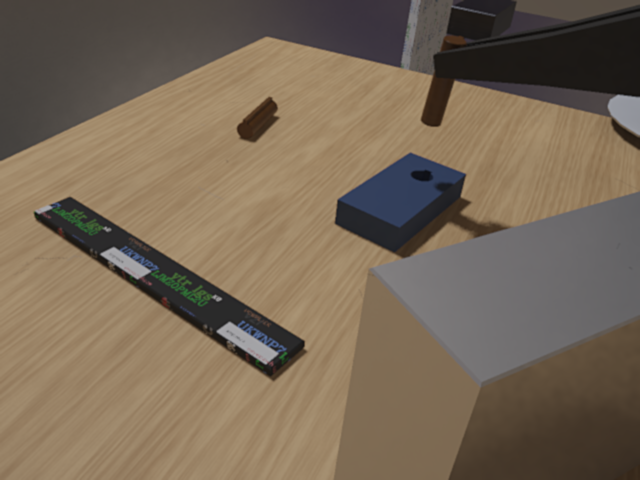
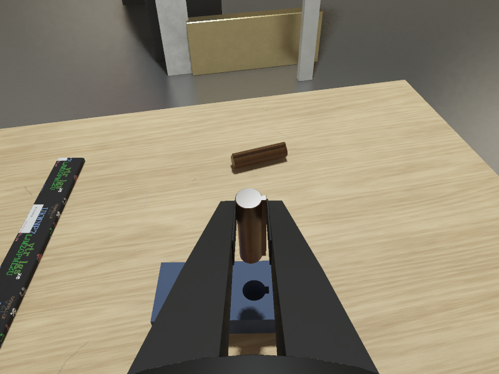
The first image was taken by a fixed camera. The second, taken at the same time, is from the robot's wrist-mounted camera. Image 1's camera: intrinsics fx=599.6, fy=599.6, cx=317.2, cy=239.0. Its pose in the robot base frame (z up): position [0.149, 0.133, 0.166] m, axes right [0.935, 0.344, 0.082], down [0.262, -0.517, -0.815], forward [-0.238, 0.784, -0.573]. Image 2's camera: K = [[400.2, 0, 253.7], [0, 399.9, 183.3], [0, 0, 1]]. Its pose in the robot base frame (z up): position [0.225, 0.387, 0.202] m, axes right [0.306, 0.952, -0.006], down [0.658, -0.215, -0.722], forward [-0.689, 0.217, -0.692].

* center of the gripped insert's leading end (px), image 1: (430,122)
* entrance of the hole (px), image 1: (421,175)
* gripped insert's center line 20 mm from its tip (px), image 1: (441,85)
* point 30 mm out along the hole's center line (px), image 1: (432,123)
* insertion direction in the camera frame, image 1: [-0.08, 0.82, 0.57]
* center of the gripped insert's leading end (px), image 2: (251,253)
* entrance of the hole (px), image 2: (254,290)
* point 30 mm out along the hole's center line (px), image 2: (253,256)
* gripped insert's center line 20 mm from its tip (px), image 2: (250,230)
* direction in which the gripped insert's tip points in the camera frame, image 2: [0.02, 0.65, 0.76]
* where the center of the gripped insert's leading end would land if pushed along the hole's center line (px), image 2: (251,289)
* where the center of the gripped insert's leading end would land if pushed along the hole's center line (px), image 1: (419,176)
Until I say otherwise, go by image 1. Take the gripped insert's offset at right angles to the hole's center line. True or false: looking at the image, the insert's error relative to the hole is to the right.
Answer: False
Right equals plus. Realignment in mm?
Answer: 1.2 mm
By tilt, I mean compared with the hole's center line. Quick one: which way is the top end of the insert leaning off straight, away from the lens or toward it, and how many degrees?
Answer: Toward the lens, 3°
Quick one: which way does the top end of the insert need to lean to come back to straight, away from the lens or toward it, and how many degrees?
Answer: Away from the lens, 3°
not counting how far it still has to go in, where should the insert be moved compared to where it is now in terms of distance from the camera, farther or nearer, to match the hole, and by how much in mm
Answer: farther, 0.9 mm
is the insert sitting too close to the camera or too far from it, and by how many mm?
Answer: too close to the camera, 0.9 mm
